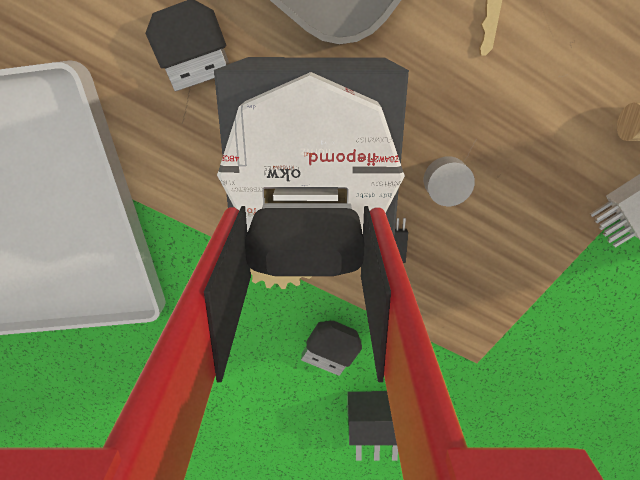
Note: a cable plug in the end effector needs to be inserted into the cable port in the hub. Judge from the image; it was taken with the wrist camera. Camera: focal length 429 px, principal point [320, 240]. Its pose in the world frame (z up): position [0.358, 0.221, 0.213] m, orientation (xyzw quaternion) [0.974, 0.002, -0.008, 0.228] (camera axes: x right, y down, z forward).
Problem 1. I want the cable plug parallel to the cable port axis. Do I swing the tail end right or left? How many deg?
1° left
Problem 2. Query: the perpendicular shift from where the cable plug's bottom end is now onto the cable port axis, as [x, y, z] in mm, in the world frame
[-1.1, 0.7, 0.0]
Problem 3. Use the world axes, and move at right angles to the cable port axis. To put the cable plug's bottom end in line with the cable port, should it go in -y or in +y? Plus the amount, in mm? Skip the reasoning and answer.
0.7 mm +y
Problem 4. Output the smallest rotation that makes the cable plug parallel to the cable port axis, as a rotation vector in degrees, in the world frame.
[0, -1, 0]
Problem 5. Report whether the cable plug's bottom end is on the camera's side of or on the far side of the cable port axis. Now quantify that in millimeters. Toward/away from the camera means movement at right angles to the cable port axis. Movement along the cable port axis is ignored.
0.5 mm to the far side
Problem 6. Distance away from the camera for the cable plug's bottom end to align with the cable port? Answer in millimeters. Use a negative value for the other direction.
-0.5
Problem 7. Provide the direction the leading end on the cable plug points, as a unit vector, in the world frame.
[-0.02, 0.00, -1.00]
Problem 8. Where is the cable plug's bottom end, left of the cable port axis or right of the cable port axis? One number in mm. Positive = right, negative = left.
1.1
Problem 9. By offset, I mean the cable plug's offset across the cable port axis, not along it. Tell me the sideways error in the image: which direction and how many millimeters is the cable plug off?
Right, 1.1 mm
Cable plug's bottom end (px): [307, 213]
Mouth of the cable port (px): [305, 198]
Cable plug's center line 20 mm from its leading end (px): [305, 242]
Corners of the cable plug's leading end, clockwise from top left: [263, 203], [351, 203], [350, 223], [264, 223]
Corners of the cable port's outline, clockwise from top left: [263, 188], [347, 188], [346, 209], [264, 208]
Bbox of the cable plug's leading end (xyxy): [263, 203, 351, 223]
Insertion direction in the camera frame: [0.02, -0.44, 0.90]
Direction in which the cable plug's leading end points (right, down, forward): [0.00, -0.44, 0.90]
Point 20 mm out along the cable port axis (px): [302, 223]
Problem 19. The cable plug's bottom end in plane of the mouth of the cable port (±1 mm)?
No
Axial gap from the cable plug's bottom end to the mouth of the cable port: 10.9 mm
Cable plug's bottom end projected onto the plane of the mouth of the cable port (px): [308, 200]
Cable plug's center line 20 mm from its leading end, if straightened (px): [304, 242]
